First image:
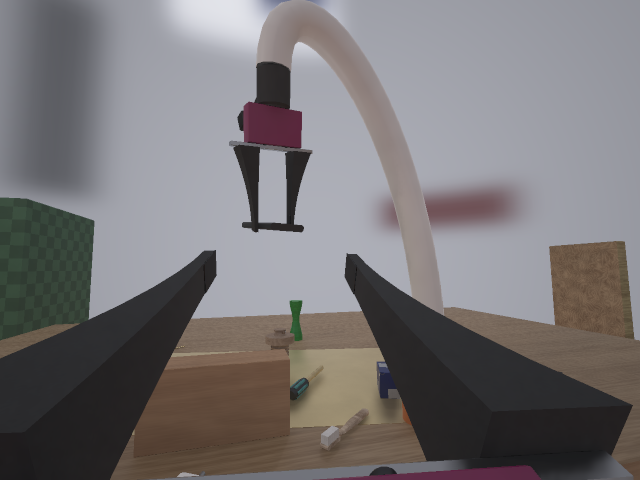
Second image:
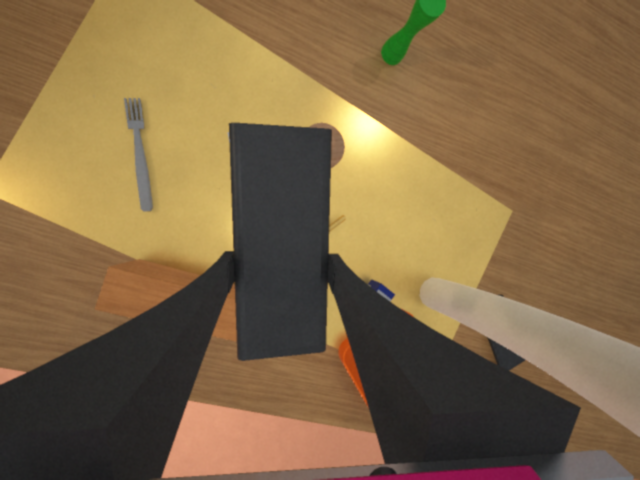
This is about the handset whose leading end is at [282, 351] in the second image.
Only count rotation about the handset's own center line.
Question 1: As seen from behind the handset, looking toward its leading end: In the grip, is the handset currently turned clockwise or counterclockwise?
counterclockwise

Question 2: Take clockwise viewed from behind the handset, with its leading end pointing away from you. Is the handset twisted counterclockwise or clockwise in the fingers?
counterclockwise

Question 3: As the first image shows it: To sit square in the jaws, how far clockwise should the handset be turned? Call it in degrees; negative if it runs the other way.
-6

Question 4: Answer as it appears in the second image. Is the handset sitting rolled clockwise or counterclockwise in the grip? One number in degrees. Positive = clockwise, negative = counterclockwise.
-6
